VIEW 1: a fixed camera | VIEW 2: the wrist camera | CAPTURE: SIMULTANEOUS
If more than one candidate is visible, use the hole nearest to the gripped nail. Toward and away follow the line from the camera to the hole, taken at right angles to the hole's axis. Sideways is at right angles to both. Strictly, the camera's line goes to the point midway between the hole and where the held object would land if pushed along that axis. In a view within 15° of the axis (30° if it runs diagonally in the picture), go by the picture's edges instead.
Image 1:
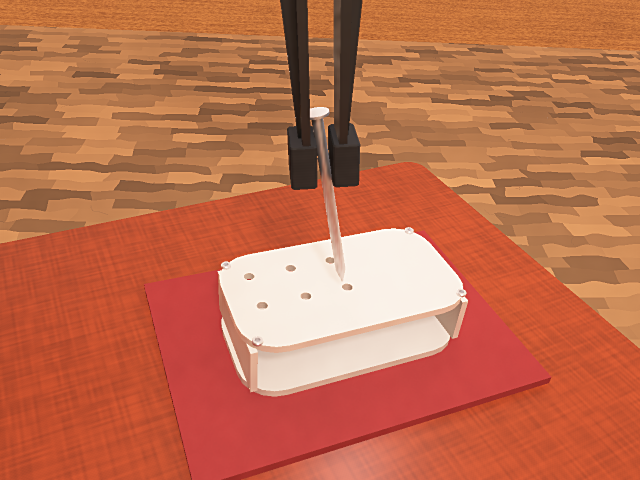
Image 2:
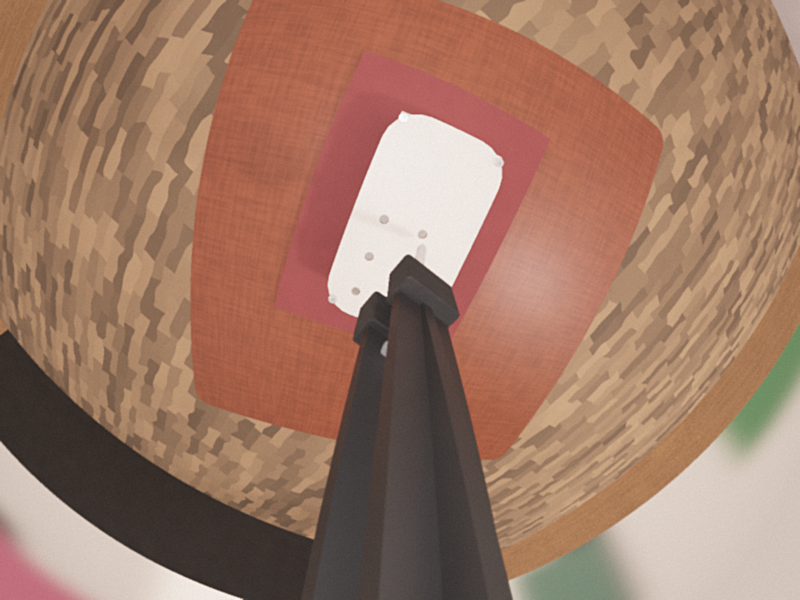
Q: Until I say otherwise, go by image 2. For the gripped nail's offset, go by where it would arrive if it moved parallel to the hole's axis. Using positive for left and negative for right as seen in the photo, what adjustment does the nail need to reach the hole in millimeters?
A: -2 mm
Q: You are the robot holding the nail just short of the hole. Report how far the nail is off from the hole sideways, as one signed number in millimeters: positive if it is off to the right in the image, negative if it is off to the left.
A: -2 mm
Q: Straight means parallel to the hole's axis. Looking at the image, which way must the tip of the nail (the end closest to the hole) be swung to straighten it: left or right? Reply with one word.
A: left
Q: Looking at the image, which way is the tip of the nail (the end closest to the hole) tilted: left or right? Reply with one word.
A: right
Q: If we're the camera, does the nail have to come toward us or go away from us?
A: toward us
